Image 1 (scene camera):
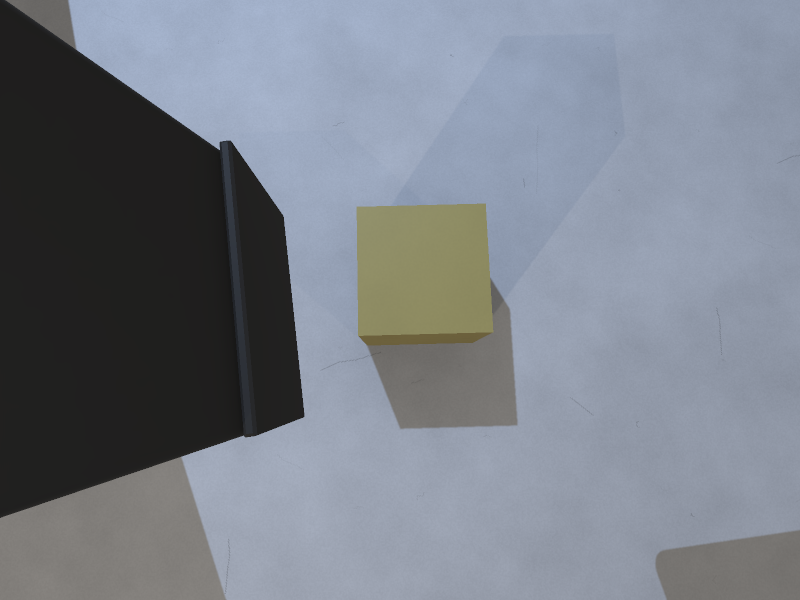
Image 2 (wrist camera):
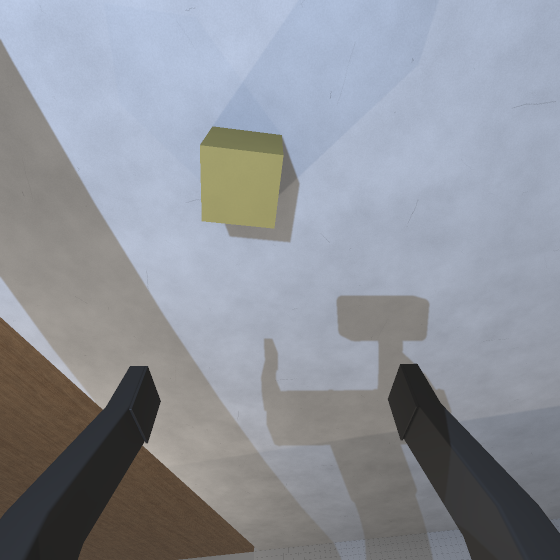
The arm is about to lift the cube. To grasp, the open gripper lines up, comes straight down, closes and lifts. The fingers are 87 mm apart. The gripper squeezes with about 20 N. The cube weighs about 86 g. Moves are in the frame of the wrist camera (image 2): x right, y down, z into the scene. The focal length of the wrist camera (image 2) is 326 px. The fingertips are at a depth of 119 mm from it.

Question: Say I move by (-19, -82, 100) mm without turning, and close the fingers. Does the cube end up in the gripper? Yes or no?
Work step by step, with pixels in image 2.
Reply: Open fingertips: (183, 213) and (313, 213)
Their height above the table: 29 mm
Way in: clear.
The fingers overlap it by 17 mm from their tips.
Width at the pads: 45 mm
Once gripped, the pads press on it head-on.
Weight: about 86 g
Center of mass: (243, 176), 20 mm horizontally from the middle of where it's gripped
The pads can hold that.
Answer: Yes

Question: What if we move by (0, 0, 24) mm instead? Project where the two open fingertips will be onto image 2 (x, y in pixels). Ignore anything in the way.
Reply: (176, 365) and (374, 364)

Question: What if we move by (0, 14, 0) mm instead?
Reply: (155, 422) and (393, 419)

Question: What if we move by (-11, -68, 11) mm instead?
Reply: (137, 202) and (356, 202)

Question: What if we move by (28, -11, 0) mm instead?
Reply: (233, 353) and (470, 351)

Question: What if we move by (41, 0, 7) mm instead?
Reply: (267, 378) and (491, 376)

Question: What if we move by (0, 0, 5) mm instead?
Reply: (160, 379) and (388, 378)

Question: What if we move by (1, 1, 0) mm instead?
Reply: (156, 387) and (394, 384)
